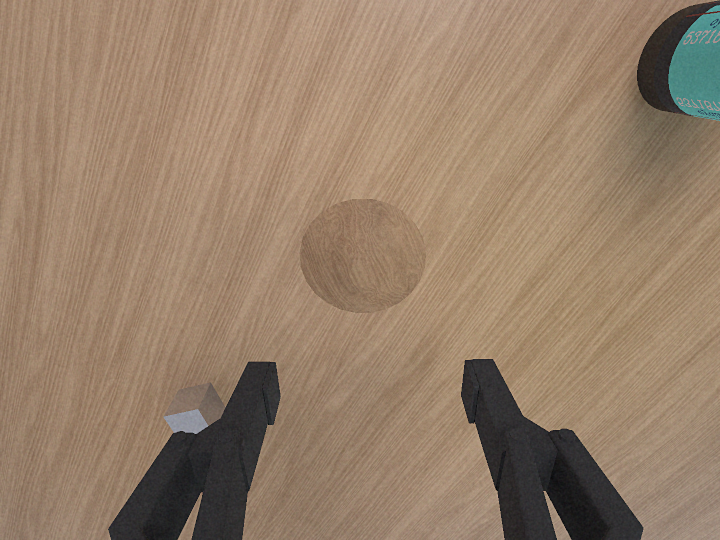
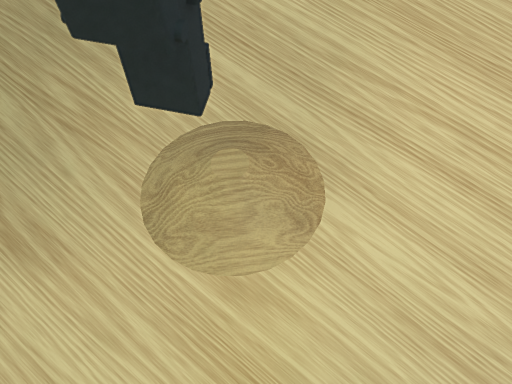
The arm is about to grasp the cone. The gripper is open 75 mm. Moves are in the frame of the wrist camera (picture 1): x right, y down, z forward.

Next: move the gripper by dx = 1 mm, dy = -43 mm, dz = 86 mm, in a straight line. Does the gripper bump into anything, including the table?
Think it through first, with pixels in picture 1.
Path of the gripper's tip: [370, 378] to [368, 271]
Height above the table: 119 mm to 23 mm
Nothing is in the way.
Answer: No.

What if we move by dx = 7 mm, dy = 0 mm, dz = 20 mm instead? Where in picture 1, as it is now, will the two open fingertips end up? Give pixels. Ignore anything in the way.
[302, 367] and [467, 366]

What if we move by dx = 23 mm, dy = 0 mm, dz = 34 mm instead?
[339, 361] and [493, 359]

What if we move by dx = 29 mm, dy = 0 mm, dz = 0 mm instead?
[348, 379] and [533, 377]

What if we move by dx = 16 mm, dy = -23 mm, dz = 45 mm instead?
[326, 312] and [472, 310]

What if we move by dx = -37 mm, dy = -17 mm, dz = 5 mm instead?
[193, 335] and [370, 333]

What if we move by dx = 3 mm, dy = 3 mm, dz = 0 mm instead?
[285, 387] and [469, 386]

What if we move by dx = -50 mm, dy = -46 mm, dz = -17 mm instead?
[133, 266] and [337, 263]

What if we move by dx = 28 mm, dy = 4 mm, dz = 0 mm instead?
[346, 388] and [531, 387]
